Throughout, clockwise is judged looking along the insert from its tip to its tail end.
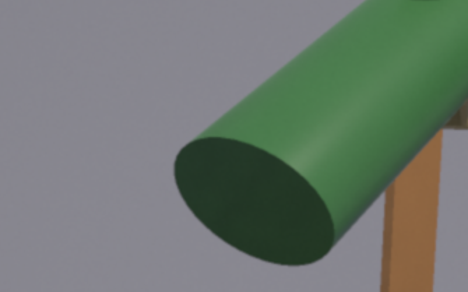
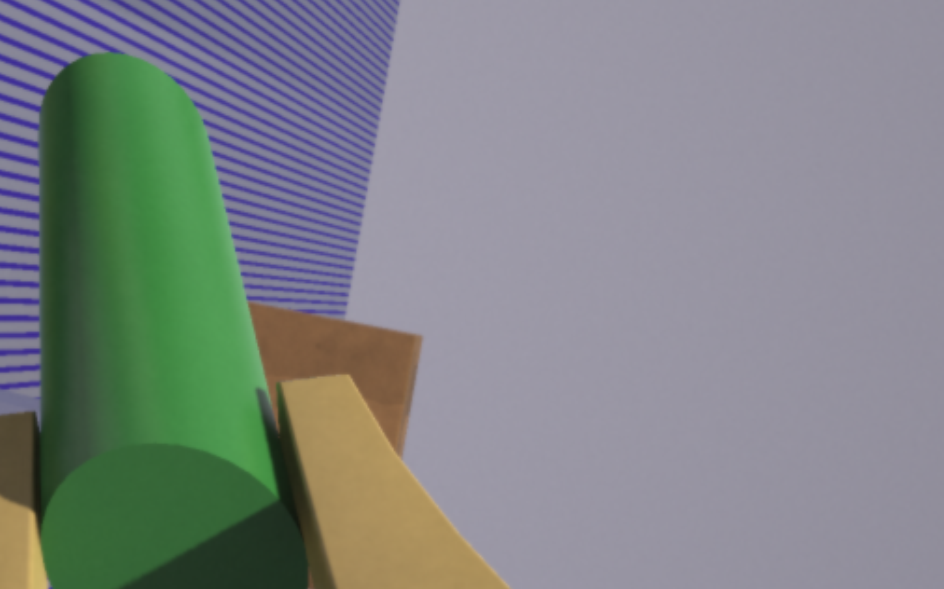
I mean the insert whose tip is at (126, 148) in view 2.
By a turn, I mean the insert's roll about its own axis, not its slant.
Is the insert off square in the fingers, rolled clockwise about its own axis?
Yes
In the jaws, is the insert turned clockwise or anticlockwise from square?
Clockwise
